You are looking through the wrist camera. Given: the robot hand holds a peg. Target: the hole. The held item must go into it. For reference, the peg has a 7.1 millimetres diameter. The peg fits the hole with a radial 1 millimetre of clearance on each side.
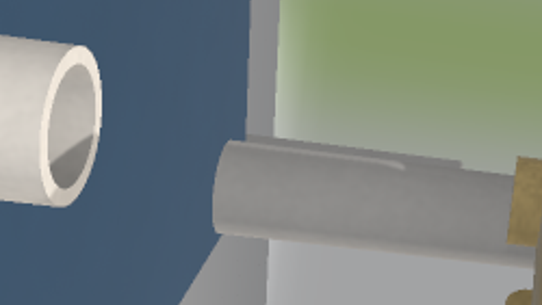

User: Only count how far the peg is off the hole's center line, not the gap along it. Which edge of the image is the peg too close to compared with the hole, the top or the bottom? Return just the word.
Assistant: bottom

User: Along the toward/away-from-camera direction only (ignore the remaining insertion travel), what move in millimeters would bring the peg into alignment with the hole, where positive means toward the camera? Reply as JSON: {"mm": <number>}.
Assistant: {"mm": 3}

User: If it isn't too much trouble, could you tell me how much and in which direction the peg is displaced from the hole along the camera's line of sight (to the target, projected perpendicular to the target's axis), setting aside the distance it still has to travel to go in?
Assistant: 3 mm away from the camera

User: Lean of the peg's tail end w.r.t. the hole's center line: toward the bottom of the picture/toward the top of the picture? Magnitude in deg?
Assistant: 0 degrees

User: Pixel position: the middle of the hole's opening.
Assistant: (72, 126)

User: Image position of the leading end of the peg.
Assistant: (225, 186)

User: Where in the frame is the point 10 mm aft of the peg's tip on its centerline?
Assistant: (361, 202)

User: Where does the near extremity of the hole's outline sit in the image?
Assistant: (48, 122)

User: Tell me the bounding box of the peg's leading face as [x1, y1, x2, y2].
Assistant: [212, 140, 237, 233]

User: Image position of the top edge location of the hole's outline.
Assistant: (81, 64)

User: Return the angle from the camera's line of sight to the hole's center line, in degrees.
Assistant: 71 degrees

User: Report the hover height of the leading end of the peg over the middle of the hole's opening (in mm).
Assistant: 10 mm

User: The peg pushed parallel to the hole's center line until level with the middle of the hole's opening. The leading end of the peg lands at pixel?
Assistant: (81, 169)
